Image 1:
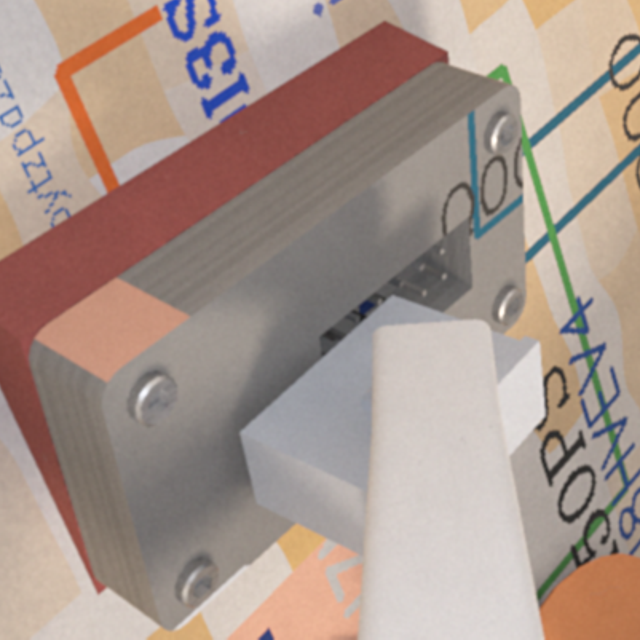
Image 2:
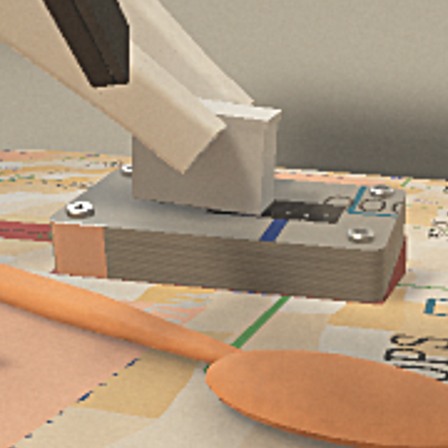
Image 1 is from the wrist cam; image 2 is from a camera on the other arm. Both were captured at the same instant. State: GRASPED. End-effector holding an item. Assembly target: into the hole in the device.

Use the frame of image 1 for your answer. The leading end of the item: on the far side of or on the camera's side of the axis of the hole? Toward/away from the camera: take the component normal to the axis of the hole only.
Camera's side
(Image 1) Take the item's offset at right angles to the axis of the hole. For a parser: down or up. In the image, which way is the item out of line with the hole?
down
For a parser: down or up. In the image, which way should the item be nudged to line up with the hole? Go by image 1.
up
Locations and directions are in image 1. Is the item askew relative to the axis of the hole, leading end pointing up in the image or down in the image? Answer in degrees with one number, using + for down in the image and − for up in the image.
4
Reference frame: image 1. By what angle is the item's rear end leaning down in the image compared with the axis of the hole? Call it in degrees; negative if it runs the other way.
-4
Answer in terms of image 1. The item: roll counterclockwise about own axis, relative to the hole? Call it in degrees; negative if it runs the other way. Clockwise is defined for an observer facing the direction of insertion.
0
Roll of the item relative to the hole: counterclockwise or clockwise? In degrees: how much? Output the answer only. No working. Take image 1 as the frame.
0 degrees
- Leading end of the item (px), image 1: (325, 394)
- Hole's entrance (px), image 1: (401, 310)
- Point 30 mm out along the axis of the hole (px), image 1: (606, 405)
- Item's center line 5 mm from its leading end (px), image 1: (358, 408)
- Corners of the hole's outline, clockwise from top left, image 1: (319, 336), (468, 216), (472, 287), (329, 410)
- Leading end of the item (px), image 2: (204, 200)
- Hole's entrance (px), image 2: (276, 209)
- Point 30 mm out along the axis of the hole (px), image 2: (274, 72)
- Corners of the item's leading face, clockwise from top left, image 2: (132, 198), (151, 185), (273, 202), (260, 216)
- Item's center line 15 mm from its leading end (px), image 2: (205, 133)
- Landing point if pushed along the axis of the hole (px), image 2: (204, 205)
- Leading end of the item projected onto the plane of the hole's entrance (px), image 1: (317, 390)
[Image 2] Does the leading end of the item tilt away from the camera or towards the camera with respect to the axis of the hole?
Towards
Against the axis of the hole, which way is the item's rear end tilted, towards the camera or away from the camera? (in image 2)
Away
